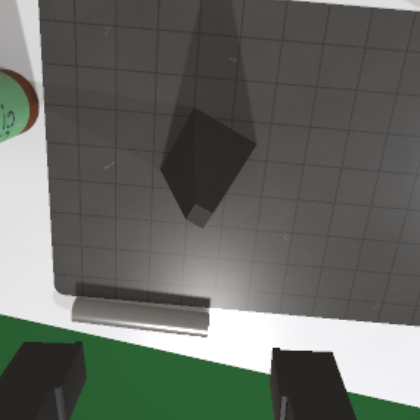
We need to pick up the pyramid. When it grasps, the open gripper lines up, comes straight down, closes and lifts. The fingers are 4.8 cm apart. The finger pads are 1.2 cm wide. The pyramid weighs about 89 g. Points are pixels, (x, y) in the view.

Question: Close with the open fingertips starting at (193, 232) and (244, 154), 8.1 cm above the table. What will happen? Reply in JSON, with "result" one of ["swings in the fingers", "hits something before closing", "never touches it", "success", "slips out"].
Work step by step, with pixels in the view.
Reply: Way in: clear.
The fingers overlap it by 2.5 cm from their tips.
Width at the pads: 1.7 cm
Once gripped, the pads press on it about 10° from head-on.
Weight: about 89 g
Center of mass: (205, 169), 0.5 cm horizontally from the middle of where it's gripped
The pads can hold that.
Answer: {"result": "success"}
